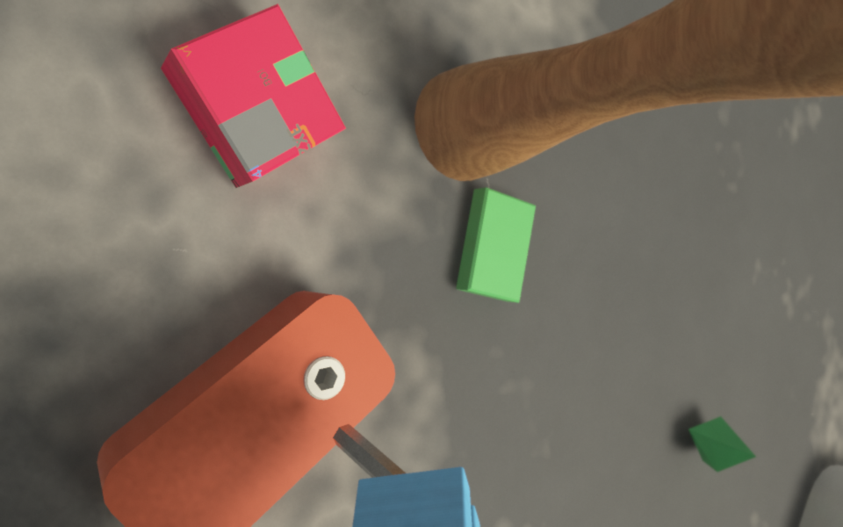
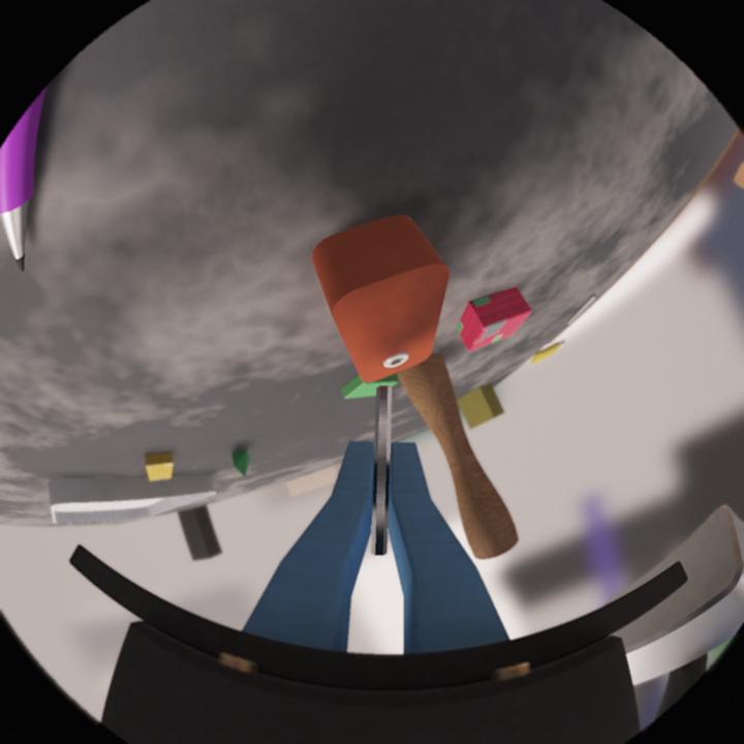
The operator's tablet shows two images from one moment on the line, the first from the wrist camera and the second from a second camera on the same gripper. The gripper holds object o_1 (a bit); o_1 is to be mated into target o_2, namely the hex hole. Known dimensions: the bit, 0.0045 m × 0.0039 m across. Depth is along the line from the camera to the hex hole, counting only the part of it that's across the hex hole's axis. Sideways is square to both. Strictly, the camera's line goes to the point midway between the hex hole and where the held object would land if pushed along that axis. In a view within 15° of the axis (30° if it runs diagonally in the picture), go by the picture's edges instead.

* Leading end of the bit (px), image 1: (341, 433)
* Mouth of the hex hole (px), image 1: (326, 378)
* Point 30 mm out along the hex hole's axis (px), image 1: (401, 412)
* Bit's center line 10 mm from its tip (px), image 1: (375, 463)
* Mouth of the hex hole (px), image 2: (397, 361)
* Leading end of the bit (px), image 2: (383, 386)
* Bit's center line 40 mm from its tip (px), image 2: (380, 528)
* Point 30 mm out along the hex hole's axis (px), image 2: (435, 450)
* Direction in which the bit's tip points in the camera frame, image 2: [0.03, -0.95, 0.30]
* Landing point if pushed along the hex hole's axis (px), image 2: (374, 364)
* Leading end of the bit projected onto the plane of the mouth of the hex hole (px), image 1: (325, 423)
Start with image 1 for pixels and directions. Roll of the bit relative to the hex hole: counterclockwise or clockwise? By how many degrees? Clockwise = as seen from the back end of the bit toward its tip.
Clockwise, 4°
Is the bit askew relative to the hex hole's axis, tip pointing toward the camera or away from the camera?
Toward
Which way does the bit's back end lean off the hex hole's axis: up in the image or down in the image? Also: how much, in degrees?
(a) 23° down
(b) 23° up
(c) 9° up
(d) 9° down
d
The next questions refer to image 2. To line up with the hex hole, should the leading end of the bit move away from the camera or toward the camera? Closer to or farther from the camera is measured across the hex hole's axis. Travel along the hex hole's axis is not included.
Away
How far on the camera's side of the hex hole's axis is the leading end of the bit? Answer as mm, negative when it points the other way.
5.9
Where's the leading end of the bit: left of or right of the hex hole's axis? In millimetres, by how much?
Left, 6.7 mm
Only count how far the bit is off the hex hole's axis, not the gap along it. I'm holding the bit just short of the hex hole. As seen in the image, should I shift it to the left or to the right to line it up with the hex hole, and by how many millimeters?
To the right, 6.7 mm
